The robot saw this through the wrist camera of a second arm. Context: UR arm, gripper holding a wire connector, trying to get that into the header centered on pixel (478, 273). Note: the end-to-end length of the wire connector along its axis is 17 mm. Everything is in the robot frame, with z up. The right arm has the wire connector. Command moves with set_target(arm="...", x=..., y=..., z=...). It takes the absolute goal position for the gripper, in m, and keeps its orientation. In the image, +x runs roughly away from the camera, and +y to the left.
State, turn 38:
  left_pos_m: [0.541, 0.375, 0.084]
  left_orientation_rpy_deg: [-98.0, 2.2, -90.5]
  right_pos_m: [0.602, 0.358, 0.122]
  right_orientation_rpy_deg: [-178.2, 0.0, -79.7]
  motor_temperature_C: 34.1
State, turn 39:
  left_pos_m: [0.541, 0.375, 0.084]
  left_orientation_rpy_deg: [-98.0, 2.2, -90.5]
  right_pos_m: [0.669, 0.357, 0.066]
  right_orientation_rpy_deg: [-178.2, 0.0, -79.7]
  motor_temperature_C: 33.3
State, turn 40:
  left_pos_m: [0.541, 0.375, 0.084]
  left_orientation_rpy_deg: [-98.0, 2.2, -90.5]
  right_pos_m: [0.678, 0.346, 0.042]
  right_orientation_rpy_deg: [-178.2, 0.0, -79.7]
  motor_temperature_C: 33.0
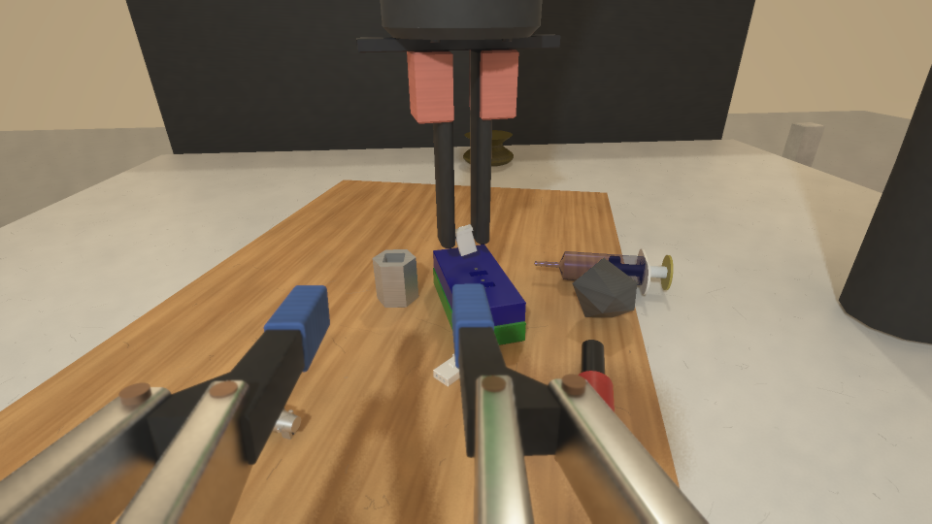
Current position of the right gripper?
[0.678, 0.346, 0.042]
